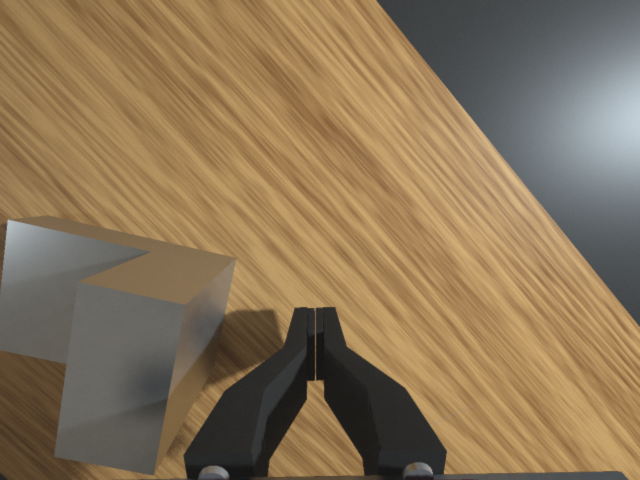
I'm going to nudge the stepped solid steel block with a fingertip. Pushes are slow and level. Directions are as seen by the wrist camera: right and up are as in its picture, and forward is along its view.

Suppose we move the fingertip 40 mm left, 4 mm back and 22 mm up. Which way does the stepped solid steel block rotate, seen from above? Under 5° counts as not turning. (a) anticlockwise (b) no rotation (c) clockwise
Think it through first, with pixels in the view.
The push goes from (315, 330) to (197, 269).
In the view, it goes mostly left.
The center of mass is at (133, 318). Projected to the push's height, it's at (141, 312).
The push's line passes above the center of mass.
Pushing left, above the center of mass, turns it counterclockwise.
Answer: a
